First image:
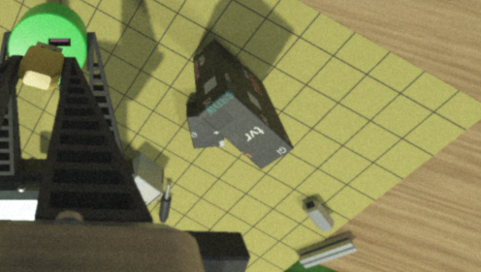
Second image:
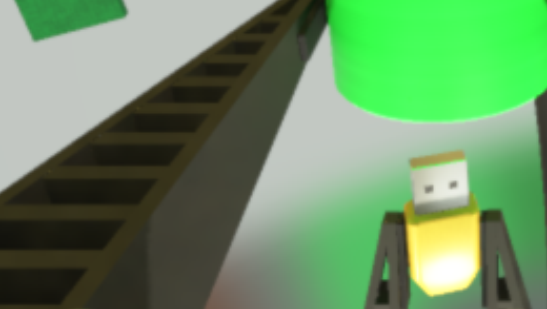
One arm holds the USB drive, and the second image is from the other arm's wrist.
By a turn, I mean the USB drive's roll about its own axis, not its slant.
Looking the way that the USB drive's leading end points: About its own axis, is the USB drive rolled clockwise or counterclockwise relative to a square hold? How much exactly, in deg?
15.4° clockwise
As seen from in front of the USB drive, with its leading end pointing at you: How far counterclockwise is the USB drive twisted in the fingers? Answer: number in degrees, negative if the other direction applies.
15.4
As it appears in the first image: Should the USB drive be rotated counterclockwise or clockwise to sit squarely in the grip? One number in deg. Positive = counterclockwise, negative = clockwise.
15.4
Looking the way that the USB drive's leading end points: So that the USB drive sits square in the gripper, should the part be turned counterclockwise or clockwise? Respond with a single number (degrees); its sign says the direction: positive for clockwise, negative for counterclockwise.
-15.4
